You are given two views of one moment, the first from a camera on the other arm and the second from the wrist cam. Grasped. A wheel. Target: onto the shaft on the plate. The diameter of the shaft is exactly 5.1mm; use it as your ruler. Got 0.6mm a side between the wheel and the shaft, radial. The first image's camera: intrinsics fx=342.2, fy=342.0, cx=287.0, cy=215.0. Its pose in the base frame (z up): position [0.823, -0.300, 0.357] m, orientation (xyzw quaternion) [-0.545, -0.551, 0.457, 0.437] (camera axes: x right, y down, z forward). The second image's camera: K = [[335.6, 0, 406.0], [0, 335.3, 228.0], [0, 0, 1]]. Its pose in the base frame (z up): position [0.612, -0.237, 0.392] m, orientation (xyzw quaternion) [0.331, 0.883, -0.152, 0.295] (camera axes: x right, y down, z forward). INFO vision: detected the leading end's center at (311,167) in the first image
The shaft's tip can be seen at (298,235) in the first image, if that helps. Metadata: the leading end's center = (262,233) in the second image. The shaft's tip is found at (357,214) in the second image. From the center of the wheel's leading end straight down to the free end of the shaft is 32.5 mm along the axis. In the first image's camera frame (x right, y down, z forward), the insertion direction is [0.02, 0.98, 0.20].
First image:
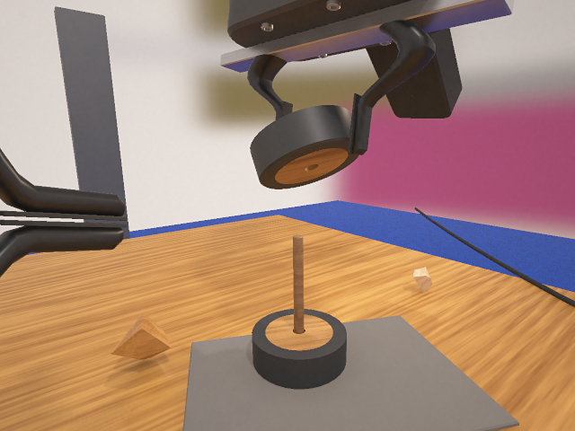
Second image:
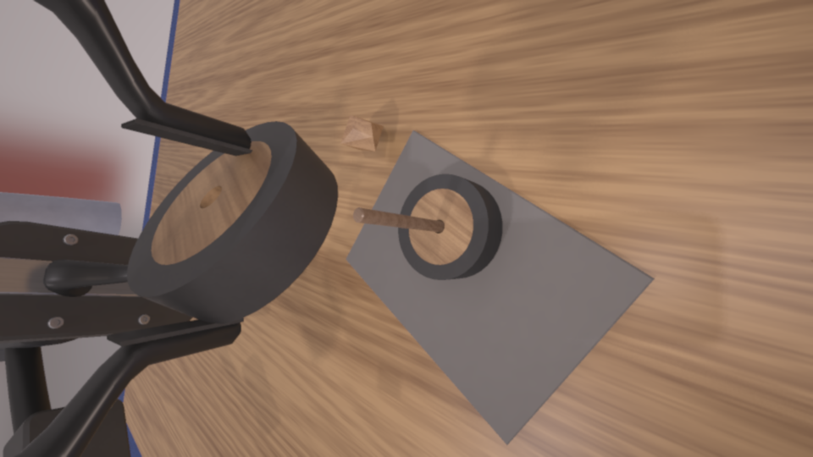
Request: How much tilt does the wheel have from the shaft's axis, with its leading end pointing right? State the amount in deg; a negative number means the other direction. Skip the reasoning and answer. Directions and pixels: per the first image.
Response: 18
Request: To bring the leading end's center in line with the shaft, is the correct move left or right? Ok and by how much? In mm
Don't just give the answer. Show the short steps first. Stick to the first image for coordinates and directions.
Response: Leading end at (311,167), shaft at (298,235)
Gap along the axis ≈ 32.5 mm
Pushed straight on, it lands at (311,238)
Its miss has a component of 13.9 px right
Scale that way ≈ 2.15 px/mm
Offset = 13.9 / 2.15 = 6.5 mm
Final answer: 6.5 mm left
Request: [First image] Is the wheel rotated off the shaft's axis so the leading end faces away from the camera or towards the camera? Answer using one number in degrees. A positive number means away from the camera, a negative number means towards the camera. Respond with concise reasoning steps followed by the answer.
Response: If it were straight, the wheel would be seen about 86° from end-on
It's seen about 109° from end-on
Its tail end leans 109 - 86 = 23° away from the camera, so its leading end points towards the camera
Final answer: -23
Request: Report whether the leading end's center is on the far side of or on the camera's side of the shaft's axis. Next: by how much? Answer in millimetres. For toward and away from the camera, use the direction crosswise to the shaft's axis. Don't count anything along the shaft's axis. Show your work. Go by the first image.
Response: The first image: leading end at (311,167), shaft at (298,235)
The second image: leading end at (262,233), shaft at (357,214)
Let g be the gap along the axis, d the offset away from the first image's camera, and s the offset to the right in the first image
s ≈ 6.5 mm
In the first image it looks 29.9 mm out along the axis: 0.97 g + 0.26 d - 0.01 s = 29.9
In the second image it looks 8.2 mm across the axis (down is positive): -0.75 d + 0.67 s = 8.2
Solving: g = 32.3 mm, d = -5.1 mm
Final answer: 5.1 mm to the camera's side
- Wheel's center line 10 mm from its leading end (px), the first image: (304,147)
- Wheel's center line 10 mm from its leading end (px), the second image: (230,211)
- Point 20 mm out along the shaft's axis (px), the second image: (305,207)
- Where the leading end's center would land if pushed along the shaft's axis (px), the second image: (356,239)
